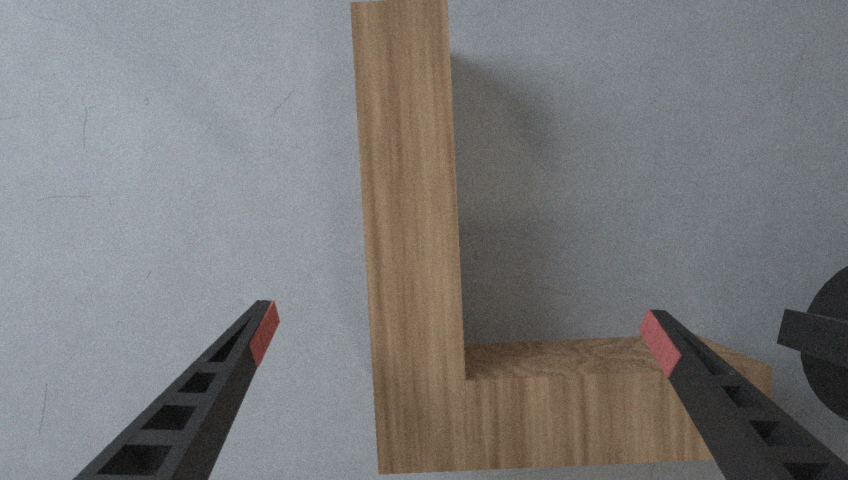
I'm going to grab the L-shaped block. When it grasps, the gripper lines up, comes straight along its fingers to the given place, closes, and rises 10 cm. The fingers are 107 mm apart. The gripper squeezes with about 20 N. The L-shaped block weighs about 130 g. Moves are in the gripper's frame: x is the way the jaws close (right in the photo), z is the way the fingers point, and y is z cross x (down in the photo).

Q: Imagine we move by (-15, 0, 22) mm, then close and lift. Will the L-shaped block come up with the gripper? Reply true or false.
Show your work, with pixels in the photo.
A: Open fingertips: (255, 265) and (567, 273)
Their height above the table: 17 mm
Way in: clear.
The fingers overlap it by 21 mm from their tips.
Width at the pads: 28 mm
Once gripped, the pads press on it head-on.
Weight: about 130 g
Center of mass: (485, 301)
The pads can hold that.
Answer: true

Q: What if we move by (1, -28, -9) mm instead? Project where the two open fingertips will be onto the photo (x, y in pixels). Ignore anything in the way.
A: (245, 250) and (706, 261)

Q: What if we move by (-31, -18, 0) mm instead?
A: (149, 257) and (548, 267)

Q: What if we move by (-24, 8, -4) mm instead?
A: (197, 339) and (558, 348)
